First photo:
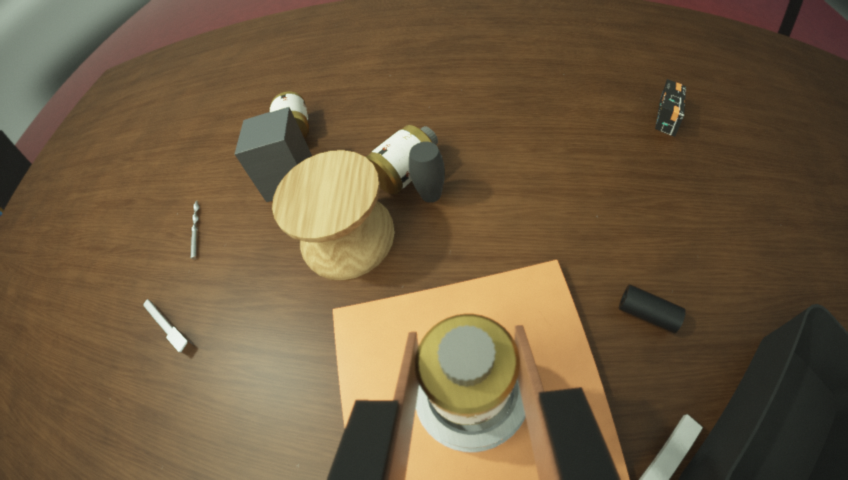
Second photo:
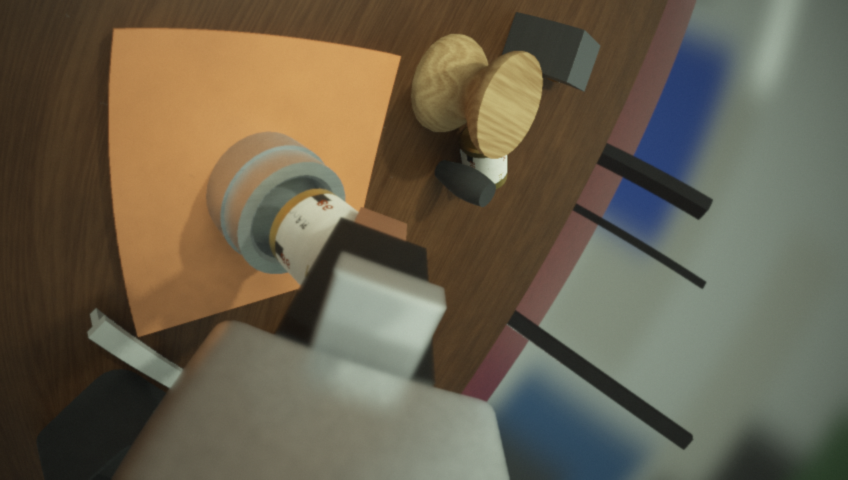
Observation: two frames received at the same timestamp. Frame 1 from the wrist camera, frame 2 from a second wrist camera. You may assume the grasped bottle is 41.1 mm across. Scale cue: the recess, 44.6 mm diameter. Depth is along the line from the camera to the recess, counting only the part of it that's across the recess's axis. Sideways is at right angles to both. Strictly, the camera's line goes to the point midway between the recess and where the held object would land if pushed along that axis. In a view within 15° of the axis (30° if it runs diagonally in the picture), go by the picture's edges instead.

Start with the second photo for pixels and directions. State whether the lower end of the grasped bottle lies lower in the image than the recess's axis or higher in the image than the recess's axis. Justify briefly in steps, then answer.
Leading end at (305, 226), recess at (295, 221)
Gap along the axis ≈ 8.5 mm
Pushed straight in, it lands at (296, 218)
Its miss has a component of 3.2 px up in the image
Scale that way ≈ 2.04 px/mm
Offset = 3.2 / 2.04 = 1.6 mm
Final answer: higher
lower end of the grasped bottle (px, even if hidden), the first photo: (469, 385)
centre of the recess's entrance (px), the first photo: (472, 389)
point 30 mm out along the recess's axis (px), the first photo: (472, 377)
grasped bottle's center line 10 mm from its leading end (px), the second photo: (316, 237)
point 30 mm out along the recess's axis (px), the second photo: (328, 252)
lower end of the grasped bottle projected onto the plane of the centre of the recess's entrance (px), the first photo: (469, 388)
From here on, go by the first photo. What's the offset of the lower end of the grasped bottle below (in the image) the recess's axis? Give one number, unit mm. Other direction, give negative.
-0.5
